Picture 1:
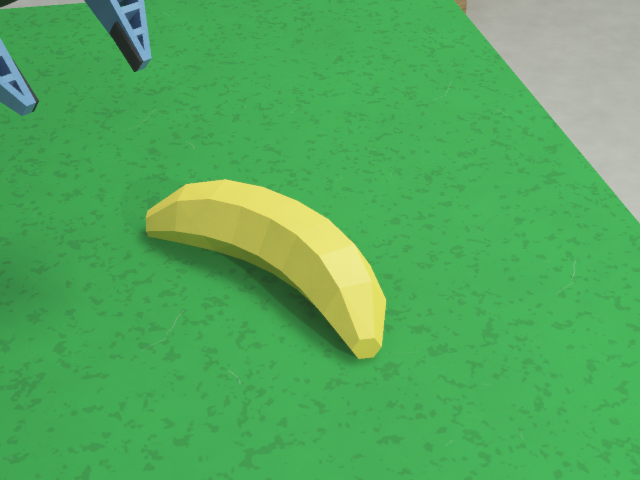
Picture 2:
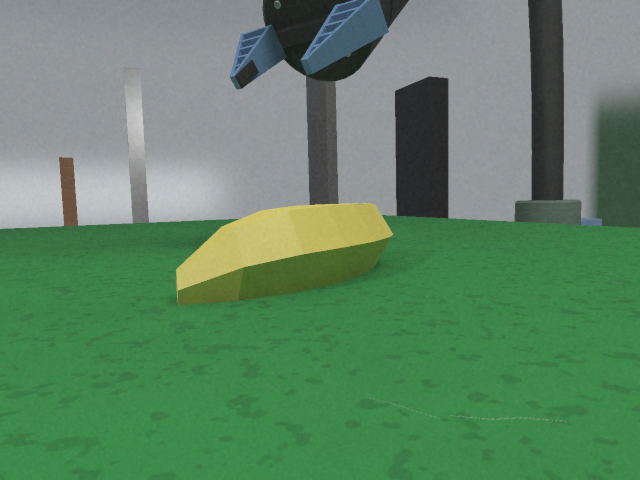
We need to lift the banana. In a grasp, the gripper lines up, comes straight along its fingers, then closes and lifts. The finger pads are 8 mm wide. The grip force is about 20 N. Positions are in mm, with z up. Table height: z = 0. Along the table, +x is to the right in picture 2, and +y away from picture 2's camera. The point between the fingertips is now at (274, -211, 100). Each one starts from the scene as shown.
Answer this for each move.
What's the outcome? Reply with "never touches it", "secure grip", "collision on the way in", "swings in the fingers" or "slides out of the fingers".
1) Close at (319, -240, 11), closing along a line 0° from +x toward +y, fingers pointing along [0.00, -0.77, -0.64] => secure grip
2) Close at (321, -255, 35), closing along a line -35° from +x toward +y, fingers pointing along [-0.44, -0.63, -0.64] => never touches it
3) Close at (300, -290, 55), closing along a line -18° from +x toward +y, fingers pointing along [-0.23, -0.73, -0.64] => never touches it
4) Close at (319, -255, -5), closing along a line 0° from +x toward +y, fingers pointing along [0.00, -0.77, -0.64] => collision on the way in
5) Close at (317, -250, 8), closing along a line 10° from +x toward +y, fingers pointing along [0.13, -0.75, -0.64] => secure grip
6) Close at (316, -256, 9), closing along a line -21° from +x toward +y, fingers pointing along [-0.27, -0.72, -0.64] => secure grip
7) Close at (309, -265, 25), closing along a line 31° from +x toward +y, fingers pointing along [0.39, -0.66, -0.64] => collision on the way in
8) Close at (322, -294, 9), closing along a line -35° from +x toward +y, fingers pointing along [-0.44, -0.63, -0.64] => collision on the way in
